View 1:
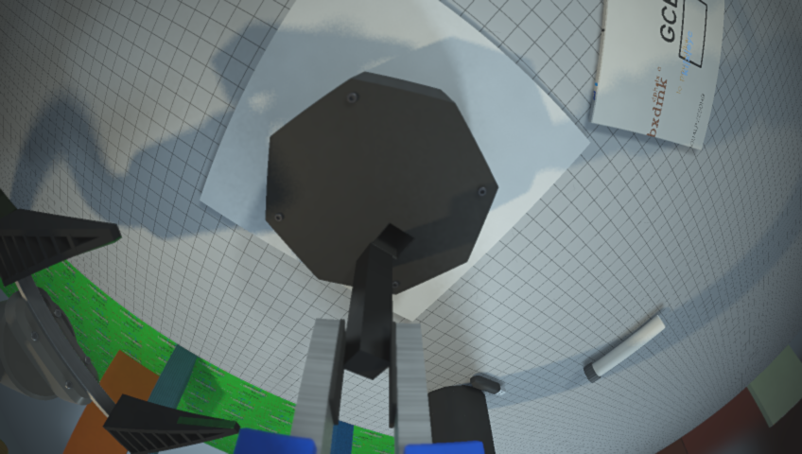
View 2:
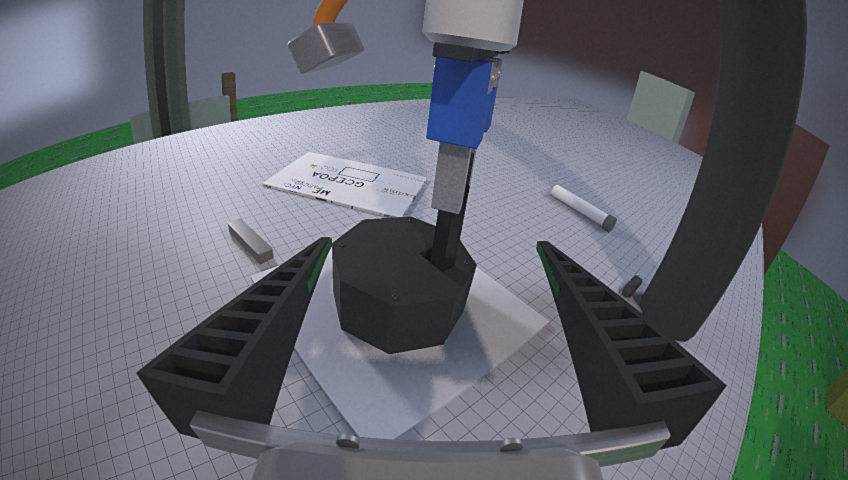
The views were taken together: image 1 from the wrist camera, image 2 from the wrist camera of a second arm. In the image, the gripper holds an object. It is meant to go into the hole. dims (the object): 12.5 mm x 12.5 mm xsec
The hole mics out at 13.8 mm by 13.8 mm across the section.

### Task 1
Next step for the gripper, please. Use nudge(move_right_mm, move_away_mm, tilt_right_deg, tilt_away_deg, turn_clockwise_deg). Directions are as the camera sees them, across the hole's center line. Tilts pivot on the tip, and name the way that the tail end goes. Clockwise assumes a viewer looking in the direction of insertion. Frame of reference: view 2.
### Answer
nudge(-8.5, 9.9, 2, -2, 1)
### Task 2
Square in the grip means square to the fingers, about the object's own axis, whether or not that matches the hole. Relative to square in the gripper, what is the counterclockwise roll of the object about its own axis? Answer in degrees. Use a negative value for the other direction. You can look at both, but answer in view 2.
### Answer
-31
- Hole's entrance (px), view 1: (393, 241)
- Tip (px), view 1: (374, 258)
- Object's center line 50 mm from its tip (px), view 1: (368, 337)
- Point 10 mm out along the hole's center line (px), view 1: (392, 254)
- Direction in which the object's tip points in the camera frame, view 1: [-0.03, -0.49, 0.87]
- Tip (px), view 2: (442, 264)
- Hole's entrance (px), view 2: (432, 254)
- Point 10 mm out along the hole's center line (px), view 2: (434, 243)
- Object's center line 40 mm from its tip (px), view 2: (450, 215)
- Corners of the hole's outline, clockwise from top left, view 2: (419, 252), (433, 247), (445, 256), (431, 262)
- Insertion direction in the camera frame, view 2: [-0.13, 0.82, 0.56]
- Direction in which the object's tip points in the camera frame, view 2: [-0.11, 0.84, 0.54]
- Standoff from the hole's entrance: 0 mm
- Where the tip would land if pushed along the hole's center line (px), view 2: (442, 265)
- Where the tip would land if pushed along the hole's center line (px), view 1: (374, 257)
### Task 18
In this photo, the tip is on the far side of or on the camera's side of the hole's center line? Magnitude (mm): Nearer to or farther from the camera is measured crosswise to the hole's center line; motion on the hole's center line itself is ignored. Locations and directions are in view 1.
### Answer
Far side, 10 mm
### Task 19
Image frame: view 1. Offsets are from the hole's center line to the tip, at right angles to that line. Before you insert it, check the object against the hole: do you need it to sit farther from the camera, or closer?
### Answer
Closer
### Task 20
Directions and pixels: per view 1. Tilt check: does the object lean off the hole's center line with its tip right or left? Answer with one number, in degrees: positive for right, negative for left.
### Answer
-1
